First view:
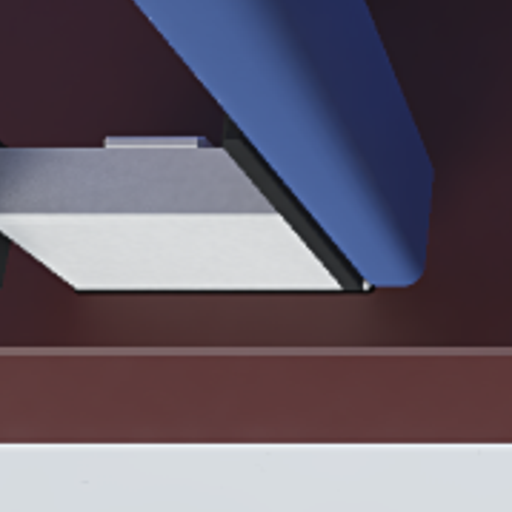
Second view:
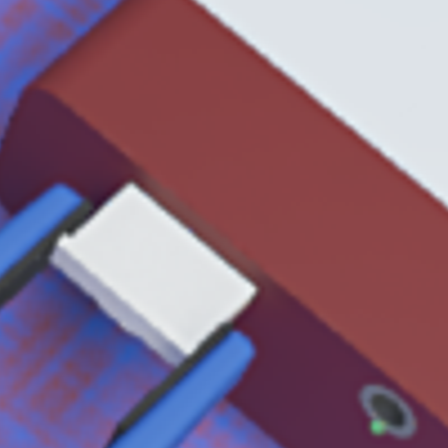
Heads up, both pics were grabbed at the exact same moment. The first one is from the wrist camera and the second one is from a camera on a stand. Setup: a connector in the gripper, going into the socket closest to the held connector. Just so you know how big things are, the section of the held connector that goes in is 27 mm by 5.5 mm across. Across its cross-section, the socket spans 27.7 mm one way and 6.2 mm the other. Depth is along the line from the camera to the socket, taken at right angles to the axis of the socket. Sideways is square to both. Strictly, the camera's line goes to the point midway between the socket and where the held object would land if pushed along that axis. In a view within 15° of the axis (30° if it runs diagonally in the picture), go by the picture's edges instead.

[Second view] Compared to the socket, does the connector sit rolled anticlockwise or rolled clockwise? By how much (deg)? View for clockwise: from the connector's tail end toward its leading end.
0°
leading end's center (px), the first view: [227, 262]
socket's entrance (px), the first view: [228, 263]
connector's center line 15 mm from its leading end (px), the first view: [159, 194]
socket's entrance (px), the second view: [189, 242]
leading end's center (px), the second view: [189, 243]
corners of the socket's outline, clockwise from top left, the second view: [130, 179], [259, 288], [249, 306], [121, 198]
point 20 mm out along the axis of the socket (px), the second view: [111, 316]
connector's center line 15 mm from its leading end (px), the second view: [130, 298]
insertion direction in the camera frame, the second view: [0.72, -0.61, 0.33]
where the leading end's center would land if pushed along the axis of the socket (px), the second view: [189, 242]
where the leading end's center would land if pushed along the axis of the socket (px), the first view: [228, 263]
